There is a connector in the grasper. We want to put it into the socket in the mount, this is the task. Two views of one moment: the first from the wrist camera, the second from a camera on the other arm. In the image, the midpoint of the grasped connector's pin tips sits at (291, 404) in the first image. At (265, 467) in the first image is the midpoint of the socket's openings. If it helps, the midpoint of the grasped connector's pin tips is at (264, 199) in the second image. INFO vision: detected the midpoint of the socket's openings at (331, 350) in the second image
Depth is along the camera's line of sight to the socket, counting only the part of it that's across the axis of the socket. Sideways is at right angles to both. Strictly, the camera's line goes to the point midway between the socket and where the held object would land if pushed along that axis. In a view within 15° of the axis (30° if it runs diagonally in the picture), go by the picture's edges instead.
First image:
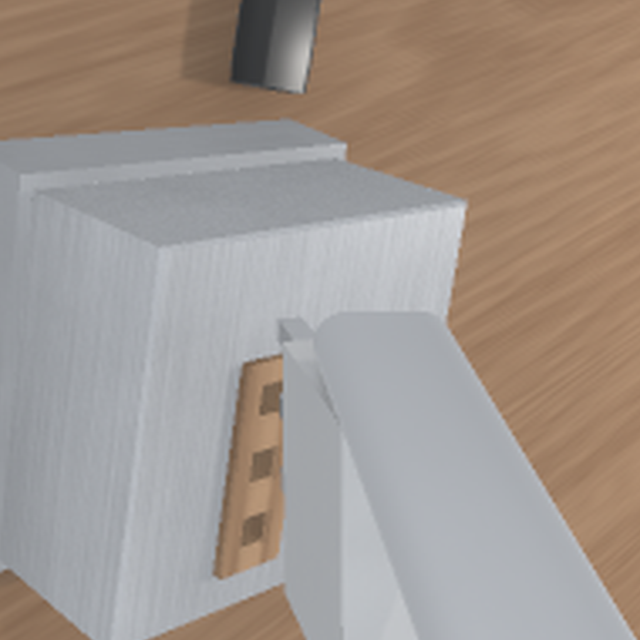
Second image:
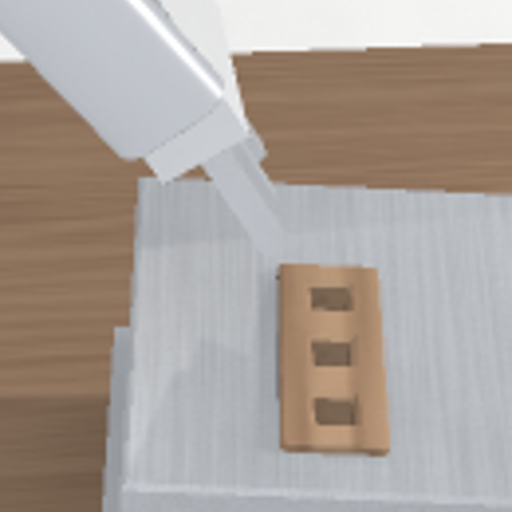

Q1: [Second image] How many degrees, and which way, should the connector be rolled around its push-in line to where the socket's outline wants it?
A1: 8° clockwise.

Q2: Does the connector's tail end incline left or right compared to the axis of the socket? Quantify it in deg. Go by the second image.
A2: Left, 32°

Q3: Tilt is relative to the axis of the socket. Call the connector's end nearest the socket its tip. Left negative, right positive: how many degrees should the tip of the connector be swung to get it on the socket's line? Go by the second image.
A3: -32°

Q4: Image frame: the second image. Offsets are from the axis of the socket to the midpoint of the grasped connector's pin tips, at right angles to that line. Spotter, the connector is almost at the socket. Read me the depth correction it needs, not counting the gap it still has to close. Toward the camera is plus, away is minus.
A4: +17.6 mm

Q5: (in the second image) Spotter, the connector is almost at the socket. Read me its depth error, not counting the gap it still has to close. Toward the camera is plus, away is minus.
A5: -17.6 mm
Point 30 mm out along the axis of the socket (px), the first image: (412, 555)
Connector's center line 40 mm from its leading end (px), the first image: (379, 543)
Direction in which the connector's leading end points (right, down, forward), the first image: [-0.11, -0.20, 0.97]
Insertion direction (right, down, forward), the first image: [-0.62, -0.23, 0.75]
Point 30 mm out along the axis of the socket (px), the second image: (350, 172)
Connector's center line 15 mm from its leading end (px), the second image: (211, 120)
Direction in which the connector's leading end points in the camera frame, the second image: [0.47, 0.69, 0.55]
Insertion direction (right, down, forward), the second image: [-0.08, 0.78, 0.63]
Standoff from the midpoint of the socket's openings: 11.5 mm
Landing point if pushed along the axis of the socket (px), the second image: (259, 264)
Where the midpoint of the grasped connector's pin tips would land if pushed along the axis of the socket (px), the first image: (237, 375)
